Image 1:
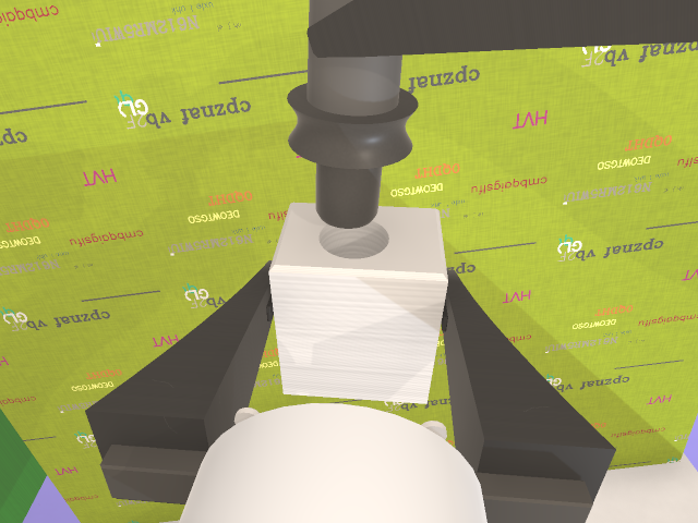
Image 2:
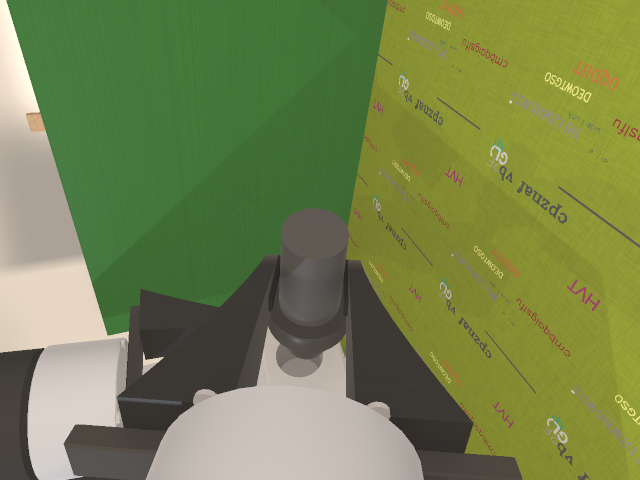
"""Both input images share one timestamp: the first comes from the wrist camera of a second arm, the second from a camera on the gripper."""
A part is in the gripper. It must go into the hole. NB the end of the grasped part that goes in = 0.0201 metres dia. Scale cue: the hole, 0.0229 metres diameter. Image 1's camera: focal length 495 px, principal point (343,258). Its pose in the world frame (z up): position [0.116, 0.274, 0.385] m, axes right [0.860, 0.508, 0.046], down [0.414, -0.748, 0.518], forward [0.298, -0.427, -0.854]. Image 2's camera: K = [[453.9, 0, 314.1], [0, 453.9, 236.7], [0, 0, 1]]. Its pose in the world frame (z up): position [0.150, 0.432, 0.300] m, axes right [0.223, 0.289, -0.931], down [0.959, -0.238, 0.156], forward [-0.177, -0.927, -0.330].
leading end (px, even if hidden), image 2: (306,341)
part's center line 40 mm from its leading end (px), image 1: (353,89)
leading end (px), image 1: (346,213)
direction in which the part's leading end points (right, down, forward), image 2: [-0.05, 0.65, 0.76]
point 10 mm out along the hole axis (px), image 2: (299,344)
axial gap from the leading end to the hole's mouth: 6.6 mm
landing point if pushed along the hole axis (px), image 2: (306,348)
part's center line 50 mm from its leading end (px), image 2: (311,282)
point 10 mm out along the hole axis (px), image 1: (354,211)
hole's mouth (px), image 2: (299,354)
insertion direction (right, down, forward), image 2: [-0.02, 0.67, 0.74]
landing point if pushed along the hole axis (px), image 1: (346,230)
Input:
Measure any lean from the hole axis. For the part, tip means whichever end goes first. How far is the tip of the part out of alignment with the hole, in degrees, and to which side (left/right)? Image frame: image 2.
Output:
2 degrees, left
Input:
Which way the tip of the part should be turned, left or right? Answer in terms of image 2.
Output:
It should be turned to the right.
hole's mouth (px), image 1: (354,237)
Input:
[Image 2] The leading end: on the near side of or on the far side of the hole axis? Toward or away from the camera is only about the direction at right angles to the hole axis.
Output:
far side
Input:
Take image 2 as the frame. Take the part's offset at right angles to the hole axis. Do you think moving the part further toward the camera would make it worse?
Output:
No
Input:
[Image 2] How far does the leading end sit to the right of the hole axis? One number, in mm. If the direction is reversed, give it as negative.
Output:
3.2
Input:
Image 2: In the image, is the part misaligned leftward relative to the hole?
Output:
No
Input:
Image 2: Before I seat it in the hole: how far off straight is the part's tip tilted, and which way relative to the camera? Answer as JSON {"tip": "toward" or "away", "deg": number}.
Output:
{"tip": "away", "deg": 2}
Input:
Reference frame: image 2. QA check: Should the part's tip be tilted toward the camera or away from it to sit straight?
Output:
The tip should be tilted 2° toward the camera.
